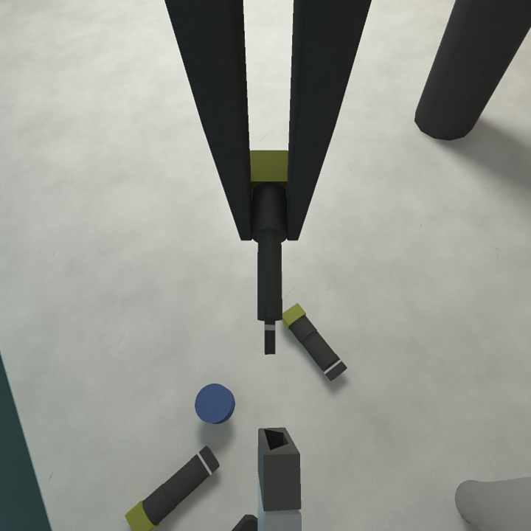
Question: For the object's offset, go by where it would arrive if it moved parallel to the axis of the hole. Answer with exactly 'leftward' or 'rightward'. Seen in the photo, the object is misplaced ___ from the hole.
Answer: leftward

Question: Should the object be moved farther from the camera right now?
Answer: No
